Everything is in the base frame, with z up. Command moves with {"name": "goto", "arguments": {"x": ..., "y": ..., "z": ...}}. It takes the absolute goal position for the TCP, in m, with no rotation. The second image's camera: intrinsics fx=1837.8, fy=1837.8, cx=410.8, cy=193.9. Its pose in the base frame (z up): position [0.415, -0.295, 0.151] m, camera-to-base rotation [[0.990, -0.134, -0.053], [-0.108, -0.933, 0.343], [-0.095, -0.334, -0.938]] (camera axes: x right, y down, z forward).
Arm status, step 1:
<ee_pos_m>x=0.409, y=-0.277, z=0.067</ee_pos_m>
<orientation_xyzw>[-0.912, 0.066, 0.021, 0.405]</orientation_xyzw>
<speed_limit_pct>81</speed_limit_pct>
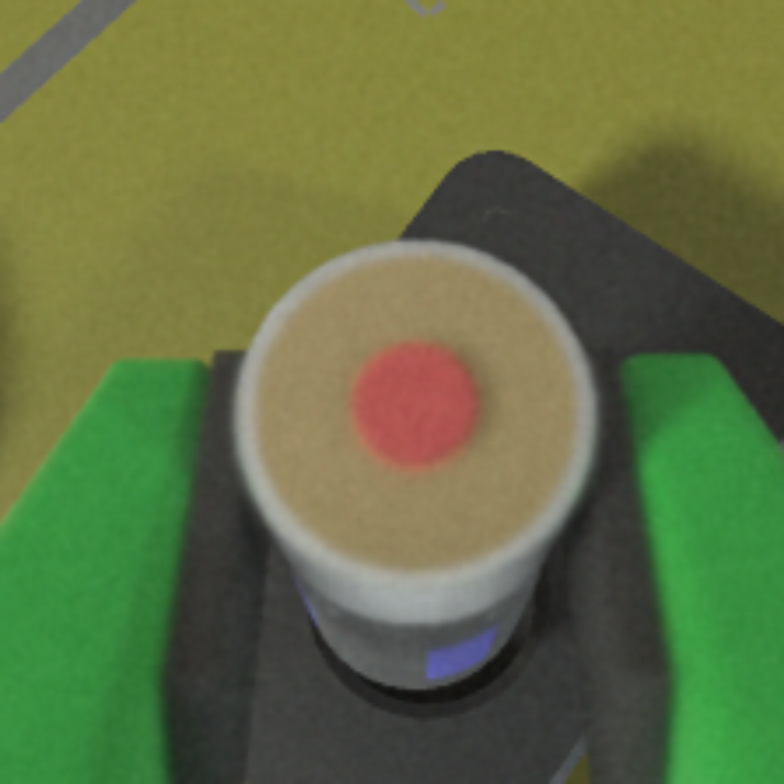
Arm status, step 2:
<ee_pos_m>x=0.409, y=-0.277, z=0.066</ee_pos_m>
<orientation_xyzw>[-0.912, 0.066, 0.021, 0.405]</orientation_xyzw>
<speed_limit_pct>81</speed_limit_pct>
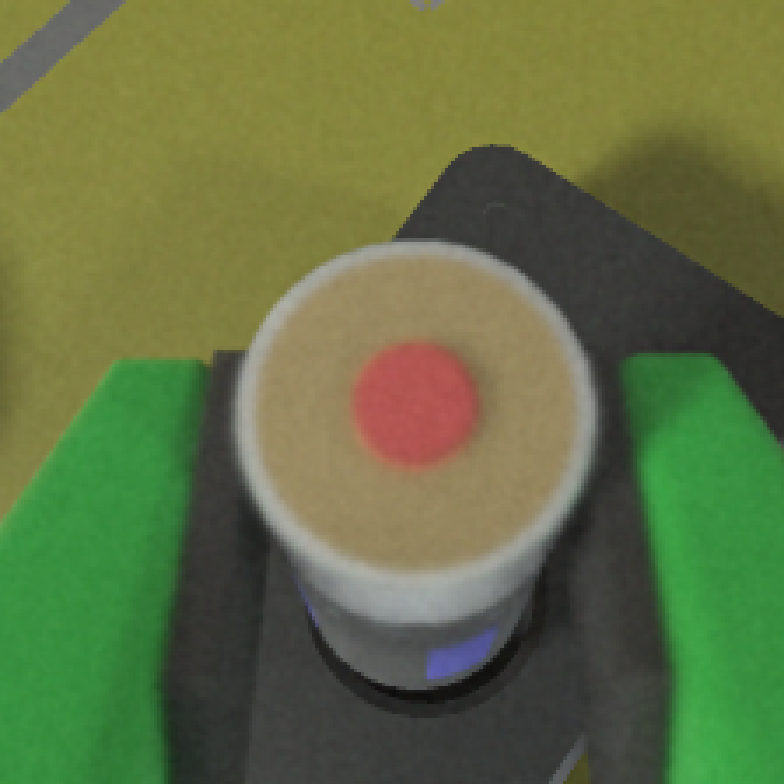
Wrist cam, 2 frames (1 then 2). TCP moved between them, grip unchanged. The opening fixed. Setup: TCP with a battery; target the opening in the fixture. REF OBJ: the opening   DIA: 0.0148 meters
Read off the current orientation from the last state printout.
[-0.912, 0.066, 0.021, 0.405]

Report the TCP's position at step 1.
x=0.409, y=-0.277, z=0.067
